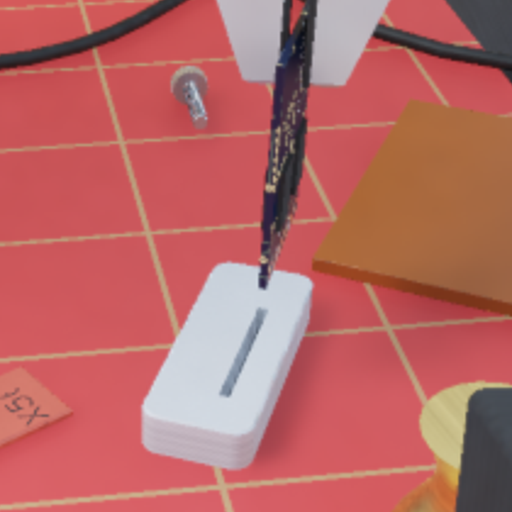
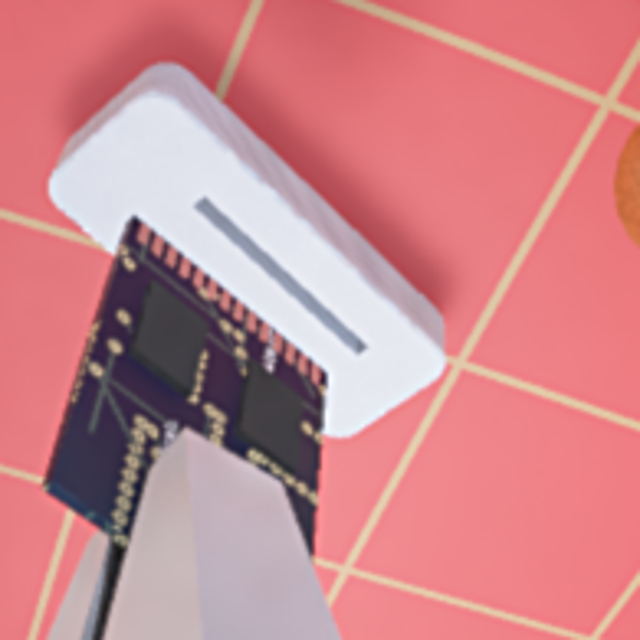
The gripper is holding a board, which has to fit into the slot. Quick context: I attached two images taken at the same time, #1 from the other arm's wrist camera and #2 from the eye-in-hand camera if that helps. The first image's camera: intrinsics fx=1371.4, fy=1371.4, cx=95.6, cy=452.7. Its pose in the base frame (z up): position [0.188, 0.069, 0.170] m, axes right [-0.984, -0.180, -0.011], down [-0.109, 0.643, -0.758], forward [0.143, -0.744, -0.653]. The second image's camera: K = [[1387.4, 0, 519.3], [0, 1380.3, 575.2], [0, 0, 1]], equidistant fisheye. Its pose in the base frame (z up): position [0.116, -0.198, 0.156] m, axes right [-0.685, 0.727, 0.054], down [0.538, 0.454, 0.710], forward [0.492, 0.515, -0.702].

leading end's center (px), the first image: [278, 248]
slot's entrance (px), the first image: [244, 350]
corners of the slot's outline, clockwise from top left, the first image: [258, 307], [269, 309], [229, 397], [218, 395]
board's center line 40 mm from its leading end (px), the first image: [295, 50]
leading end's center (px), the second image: [230, 298]
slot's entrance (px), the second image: [283, 278]
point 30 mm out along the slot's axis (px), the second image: [262, 427]
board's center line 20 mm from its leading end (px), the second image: [208, 408]
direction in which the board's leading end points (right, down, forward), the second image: [-0.05, -0.71, 0.70]
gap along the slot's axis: 18.3 mm
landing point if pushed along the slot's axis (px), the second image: [246, 216]
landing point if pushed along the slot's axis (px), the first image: [271, 326]

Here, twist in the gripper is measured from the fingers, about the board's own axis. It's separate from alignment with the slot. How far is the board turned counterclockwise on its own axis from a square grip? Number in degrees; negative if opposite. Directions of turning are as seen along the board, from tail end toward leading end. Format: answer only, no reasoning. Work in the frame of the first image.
-8

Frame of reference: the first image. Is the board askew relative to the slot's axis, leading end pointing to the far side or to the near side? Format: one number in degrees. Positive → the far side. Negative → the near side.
0

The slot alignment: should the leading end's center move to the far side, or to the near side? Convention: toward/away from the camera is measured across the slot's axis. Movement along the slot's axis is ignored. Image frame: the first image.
near side

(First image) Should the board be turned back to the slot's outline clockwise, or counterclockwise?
clockwise

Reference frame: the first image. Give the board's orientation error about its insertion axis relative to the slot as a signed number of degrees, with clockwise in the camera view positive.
-2°

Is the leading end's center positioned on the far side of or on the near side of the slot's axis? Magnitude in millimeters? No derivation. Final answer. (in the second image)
near side, 8.2 mm
